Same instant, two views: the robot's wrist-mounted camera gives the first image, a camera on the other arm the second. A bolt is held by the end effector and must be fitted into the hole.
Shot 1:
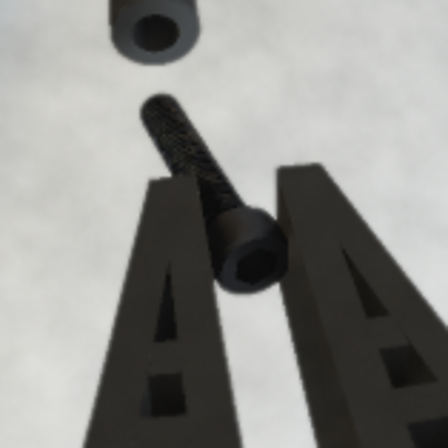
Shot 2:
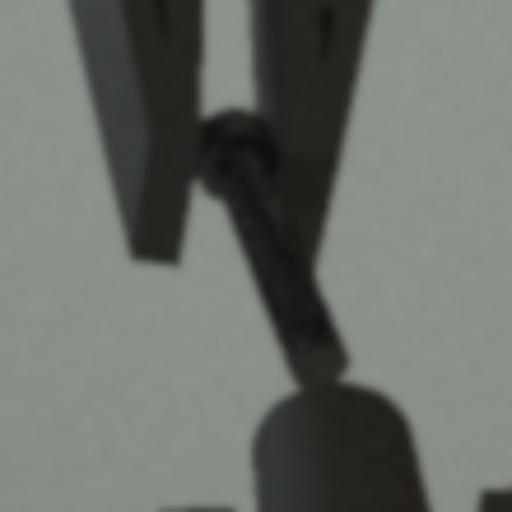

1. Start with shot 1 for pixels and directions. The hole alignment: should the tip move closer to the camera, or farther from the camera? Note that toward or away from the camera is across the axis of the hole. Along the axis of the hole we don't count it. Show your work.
Shot 1: tip at (158, 110), hole at (155, 33)
Shot 2: tip at (321, 369), hole at (332, 446)
Let g be the gap along the axis, d the offset away from shot 1's camera, and s the offset to the right in shot 1
s ≈ -0.6 mm
In shot 1 it looks 8.9 mm out along the axis: 0.62 g + 0.78 d = 8.9
In shot 2 it looks 6.1 mm out along the axis: 0.57 g - 0.78 d + 0.27 s = 6.1
Solving: g = 12.7 mm, d = 1.3 mm
So: closer

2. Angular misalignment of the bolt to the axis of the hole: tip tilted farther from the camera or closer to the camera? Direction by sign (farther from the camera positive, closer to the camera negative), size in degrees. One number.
11

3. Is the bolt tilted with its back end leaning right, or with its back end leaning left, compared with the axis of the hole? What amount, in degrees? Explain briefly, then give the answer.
Tip at (158, 110)
30 mm back along its center line: (255, 264)
If it were straight, that would be at (181, 320)
The difference has a component of 78.4 px right
At about 10.86 px/mm, that's 78.4 / 10.86 = 7.2 mm
Its back end leans asin(7.2 / 30) = 14° that way, so its tip points left
So: right, 14 deg
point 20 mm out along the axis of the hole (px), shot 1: (167, 146)
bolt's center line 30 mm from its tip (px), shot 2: (228, 141)
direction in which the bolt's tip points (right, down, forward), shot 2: [0.28, 0.48, -0.83]
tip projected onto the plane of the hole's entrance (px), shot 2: (336, 461)
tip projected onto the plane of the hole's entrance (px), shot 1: (151, 41)

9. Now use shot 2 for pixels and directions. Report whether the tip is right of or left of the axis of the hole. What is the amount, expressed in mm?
right, 0.1 mm

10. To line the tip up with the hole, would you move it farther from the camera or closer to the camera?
closer

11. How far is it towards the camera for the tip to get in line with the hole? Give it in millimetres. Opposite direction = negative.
1.4
